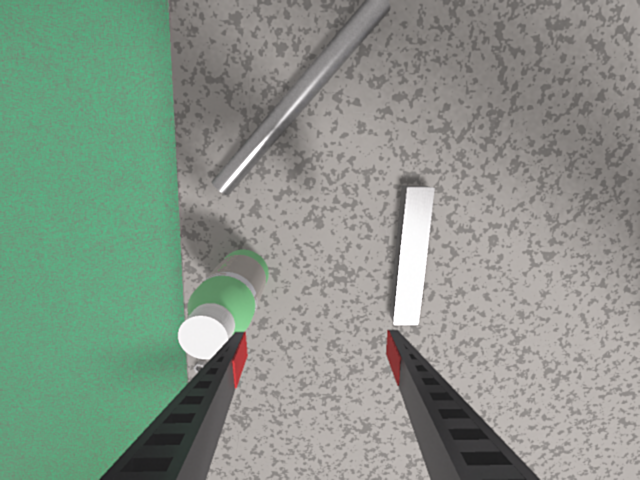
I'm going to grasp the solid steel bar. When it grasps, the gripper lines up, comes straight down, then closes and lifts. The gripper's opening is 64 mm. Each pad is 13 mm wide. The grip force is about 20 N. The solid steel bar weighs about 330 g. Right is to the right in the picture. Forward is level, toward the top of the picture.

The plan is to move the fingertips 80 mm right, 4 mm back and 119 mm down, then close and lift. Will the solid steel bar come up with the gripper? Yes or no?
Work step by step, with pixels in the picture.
Open fingertips: (372, 262) and (446, 261)
Their height above the table: 12 mm
Way in: clear.
The fingers overlap it by 4 mm from their tips.
Width at the pads: 22 mm
Once gripped, the pads press on it head-on.
Weight: about 330 g
Center of mass: (410, 257), 3 mm horizontally from the middle of where it's gripped
The pads can hold that.
Answer: Yes
